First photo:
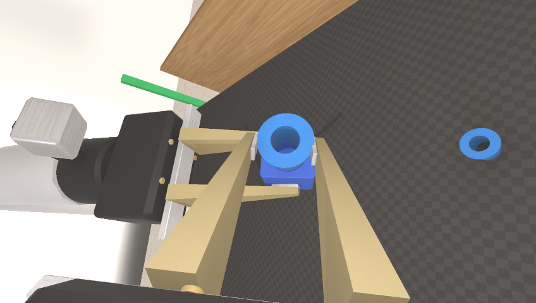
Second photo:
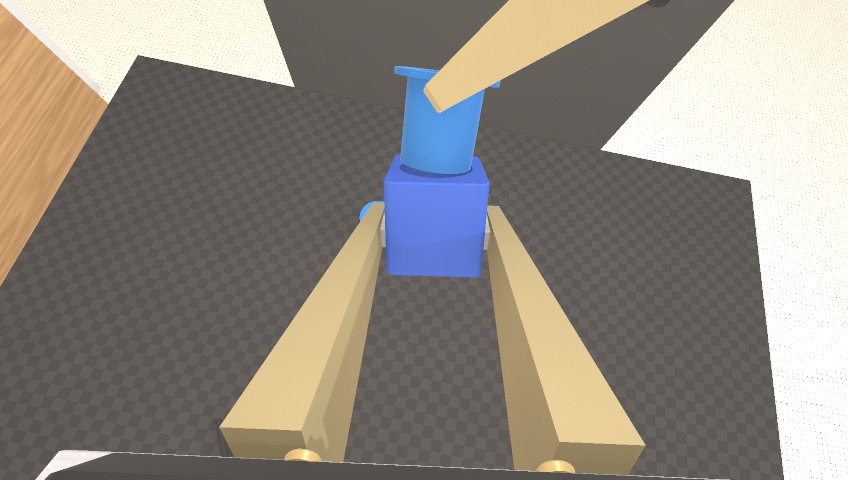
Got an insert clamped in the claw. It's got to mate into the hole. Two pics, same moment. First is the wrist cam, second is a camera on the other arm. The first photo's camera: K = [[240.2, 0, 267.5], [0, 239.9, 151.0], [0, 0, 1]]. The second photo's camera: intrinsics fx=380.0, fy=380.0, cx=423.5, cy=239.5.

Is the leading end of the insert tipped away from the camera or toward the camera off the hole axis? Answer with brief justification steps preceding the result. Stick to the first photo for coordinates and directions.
If it were straight, the insert would be seen about 22° from end-on
It's seen about 16° from end-on
Its back end leans 22 - 16 = 6° toward the camera, so its leading end points away from the camera
Answer: Away
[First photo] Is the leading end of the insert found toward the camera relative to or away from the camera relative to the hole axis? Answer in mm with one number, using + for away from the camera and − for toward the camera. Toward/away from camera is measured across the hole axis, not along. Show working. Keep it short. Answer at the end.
The first photo: leading end at (287, 153), hole at (287, 154)
The second photo: leading end at (435, 163), hole at (436, 167)
Let g be the gap along the axis, d the offset away from the first photo's camera, and s the offset to the right in the first photo
s ≈ 0.1 mm
In the first photo it looks 0.8 mm out along the axis: 0.37 g + 0.93 d = 0.8
In the second photo it looks 1.4 mm out along the axis: 0.97 g - 0.04 d + 0.25 s = 1.4
Solving: g = 1.4 mm, d = 0.3 mm
Answer: 0.3
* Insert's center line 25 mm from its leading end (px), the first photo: (285, 141)
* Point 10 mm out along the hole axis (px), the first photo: (286, 148)
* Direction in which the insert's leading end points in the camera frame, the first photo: [0.13, 0.28, 0.95]
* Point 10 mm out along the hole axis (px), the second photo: (436, 138)
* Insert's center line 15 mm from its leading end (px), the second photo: (441, 119)
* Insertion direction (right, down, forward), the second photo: [-0.01, 0.90, 0.43]
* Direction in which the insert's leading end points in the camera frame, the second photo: [-0.12, 0.89, 0.43]
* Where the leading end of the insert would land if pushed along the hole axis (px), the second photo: (435, 167)
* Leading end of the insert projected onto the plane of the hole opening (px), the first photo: (287, 154)
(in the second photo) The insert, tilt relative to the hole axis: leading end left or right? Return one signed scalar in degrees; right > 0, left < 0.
-6
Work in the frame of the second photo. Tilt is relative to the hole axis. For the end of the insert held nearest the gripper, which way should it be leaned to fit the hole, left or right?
left
